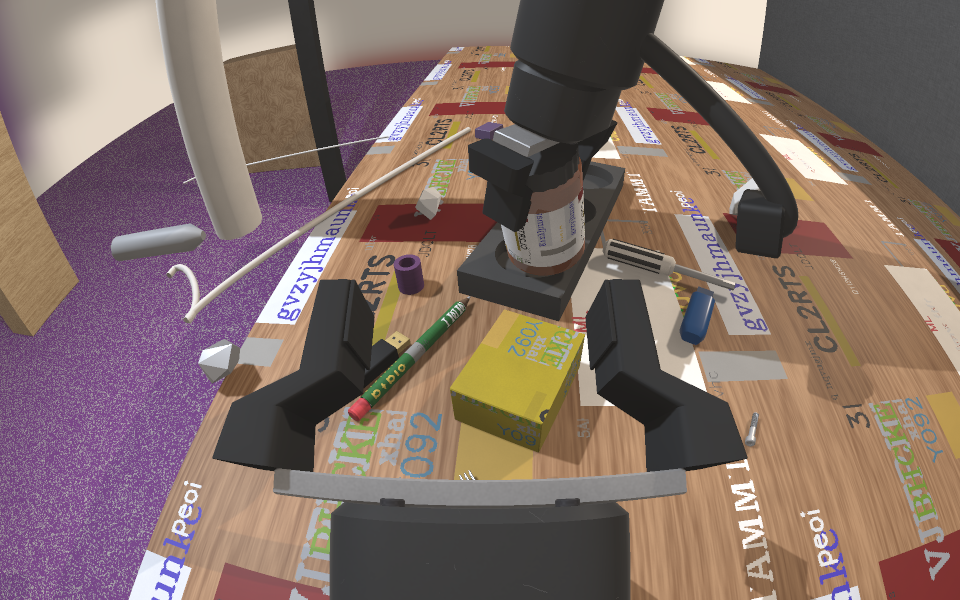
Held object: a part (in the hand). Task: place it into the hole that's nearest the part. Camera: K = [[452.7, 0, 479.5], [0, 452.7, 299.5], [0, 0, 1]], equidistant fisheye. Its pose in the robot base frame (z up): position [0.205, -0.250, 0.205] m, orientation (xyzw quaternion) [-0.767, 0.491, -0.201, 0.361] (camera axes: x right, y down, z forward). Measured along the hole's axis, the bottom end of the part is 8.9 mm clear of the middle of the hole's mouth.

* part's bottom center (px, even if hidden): (546, 246)
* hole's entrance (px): (533, 253)
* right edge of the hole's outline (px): (572, 255)
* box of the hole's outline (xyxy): [494, 232, 572, 277]
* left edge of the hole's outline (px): (495, 251)
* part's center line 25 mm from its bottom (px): (542, 220)
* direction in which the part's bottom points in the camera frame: [0.20, 0.57, 0.80]
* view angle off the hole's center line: 54.6°
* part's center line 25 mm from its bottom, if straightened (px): (547, 215)
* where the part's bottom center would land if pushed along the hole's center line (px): (545, 256)
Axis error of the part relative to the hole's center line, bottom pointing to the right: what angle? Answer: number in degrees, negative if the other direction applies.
7.0
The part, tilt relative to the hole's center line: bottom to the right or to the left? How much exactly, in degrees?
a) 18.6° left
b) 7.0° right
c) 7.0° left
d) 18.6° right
b
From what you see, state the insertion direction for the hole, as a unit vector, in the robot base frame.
[0.00, 0.00, -1.00]
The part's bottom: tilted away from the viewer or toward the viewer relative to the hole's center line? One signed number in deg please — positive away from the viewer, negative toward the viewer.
13.9
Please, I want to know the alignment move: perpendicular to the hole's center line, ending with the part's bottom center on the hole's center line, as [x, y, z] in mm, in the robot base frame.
[0.9, 9.1, 0.0]
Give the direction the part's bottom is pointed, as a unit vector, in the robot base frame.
[0.26, -0.04, -0.96]
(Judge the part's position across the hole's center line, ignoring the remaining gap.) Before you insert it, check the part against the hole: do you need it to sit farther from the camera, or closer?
Farther
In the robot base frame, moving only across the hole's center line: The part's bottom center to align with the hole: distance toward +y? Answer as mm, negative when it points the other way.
9.1
